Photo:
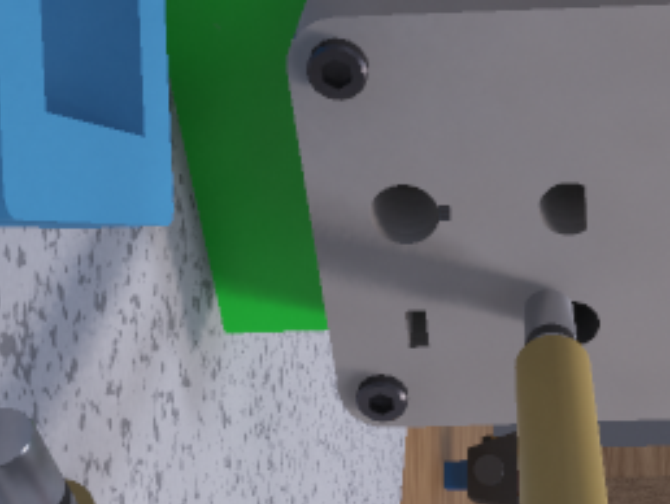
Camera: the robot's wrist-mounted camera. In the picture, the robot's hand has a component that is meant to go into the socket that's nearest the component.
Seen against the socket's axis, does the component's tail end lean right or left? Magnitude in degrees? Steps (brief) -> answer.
Tip at (547, 309)
30 mm back along its center line: (561, 471)
If it were straight, that would be at (551, 485)
The difference has a component of 10.1 px right
At about 10.08 px/mm, that's 10.1 / 10.08 = 1.0 mm
Its tail end leans asin(1.0 / 30) = 2° that way, so its tip points left
Answer: 2 degrees right
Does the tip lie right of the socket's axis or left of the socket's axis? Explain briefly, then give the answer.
Tip at (547, 309), socket at (571, 324)
Gap along the axis ≈ 0.7 mm
Pushed straight in, it lands at (547, 306)
Its miss has a component of 23.4 px left
Scale that way ≈ 8.38 px/mm
Offset = 23.4 / 8.38 = 2.8 mm
Answer: left
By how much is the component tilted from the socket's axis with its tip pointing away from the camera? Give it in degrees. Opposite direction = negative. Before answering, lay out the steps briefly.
Tip at (547, 309)
30 mm back along its center line: (561, 471)
If it were straight, that would be at (551, 485)
The difference has a component of 14.1 px closer to the camera
At about 7.43 px/mm, that's 14.1 / 7.43 = 1.9 mm
Its tail end leans asin(1.9 / 30) = 4° that way, so its tip points farther from the camera
Answer: 4
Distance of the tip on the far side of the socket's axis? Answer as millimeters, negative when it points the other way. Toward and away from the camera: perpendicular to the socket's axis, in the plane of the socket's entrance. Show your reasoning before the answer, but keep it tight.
Tip at (547, 309), socket at (571, 324)
Gap along the axis ≈ 0.7 mm
Pushed straight in, it lands at (547, 306)
Its miss has a component of 18.9 px closer to the camera
Scale that way ≈ 6.77 px/mm
Offset = 18.9 / 6.77 = 2.8 mm
Answer: -2.8
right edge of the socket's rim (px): (599, 323)
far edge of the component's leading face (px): (548, 330)
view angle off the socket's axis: 37 degrees
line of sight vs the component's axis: 32 degrees
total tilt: 4 degrees
